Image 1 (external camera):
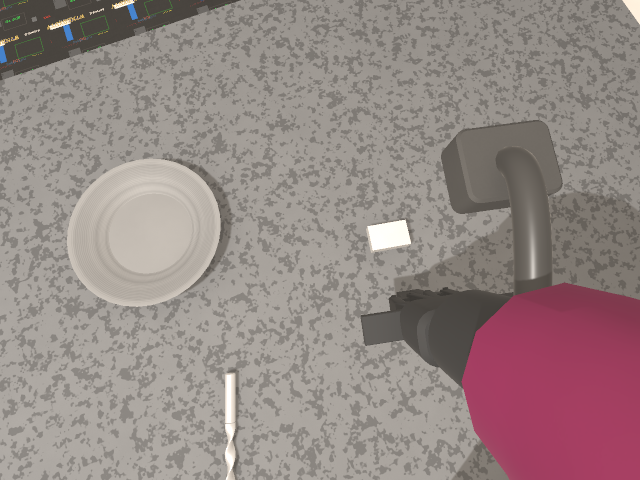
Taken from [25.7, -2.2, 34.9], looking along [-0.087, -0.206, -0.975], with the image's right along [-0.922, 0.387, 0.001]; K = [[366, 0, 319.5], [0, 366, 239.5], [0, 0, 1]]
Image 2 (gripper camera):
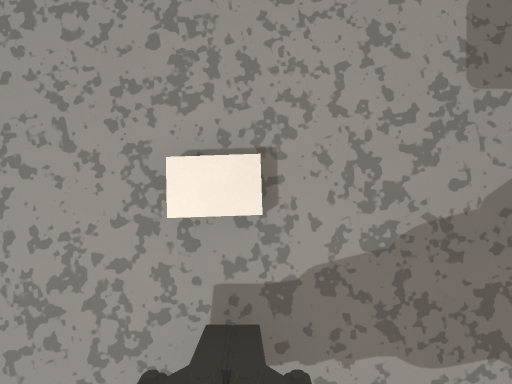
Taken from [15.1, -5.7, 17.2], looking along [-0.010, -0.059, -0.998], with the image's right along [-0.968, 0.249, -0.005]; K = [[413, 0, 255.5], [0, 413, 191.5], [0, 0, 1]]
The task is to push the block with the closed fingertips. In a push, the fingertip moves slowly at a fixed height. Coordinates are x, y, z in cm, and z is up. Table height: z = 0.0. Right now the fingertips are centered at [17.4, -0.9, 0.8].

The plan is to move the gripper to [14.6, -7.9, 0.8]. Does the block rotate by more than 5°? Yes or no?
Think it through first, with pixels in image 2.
The push goes from [232, 350] to [256, 159].
In image 2, it goes mostly up.
The center of mass is at [215, 186].
The push's line passes right of the center of mass.
Pushing up, right of the center of mass, turns it counterclockwise.
Answer: Yes

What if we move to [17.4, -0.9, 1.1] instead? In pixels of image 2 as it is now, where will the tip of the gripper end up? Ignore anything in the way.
[232, 353]
